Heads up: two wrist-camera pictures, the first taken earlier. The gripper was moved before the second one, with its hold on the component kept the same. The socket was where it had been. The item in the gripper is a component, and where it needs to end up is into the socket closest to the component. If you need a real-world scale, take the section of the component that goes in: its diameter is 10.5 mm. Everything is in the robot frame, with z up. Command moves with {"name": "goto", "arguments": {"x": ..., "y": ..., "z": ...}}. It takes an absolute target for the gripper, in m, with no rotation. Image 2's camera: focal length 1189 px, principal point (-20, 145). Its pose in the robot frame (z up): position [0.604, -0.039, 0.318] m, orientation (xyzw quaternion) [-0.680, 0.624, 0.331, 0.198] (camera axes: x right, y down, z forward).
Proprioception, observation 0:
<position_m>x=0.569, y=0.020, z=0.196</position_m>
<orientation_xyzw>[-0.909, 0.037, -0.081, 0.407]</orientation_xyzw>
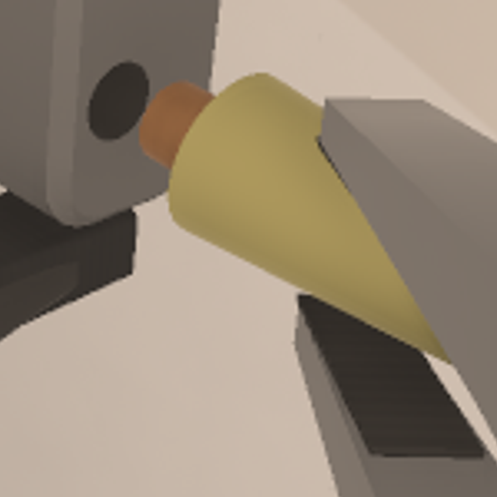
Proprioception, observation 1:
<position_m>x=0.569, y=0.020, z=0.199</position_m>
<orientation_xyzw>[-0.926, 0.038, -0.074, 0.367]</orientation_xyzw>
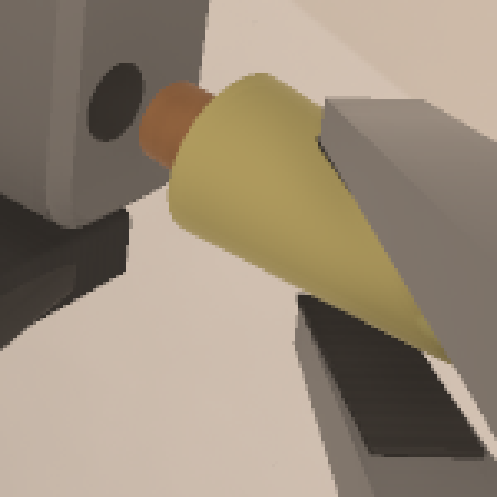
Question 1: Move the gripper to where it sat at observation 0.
{"name": "goto", "arguments": {"x": 0.569, "y": 0.020, "z": 0.196}}
